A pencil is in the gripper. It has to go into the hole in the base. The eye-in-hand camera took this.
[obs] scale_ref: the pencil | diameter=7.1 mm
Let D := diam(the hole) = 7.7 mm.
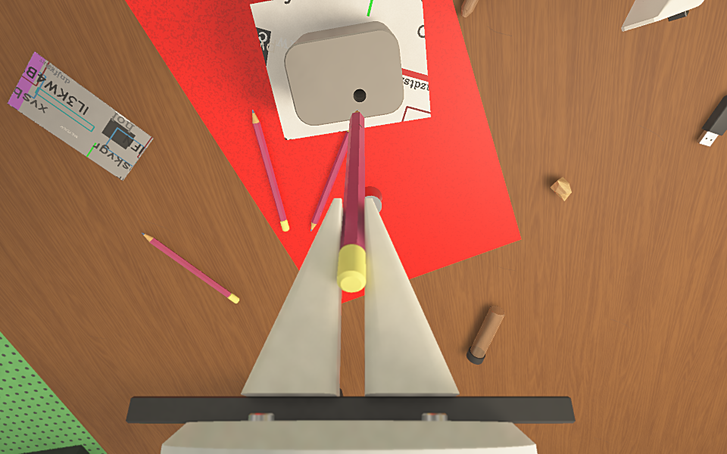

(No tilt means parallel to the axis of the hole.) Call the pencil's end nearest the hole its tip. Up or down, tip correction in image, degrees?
Down 4°

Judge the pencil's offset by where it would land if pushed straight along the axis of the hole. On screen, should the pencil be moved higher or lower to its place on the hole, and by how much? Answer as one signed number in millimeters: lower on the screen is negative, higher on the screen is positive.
-2.6 mm

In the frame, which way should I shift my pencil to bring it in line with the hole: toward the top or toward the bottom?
bottom

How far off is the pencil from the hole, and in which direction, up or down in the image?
2.6 mm up

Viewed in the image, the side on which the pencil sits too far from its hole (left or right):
Left

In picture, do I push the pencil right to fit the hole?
Yes
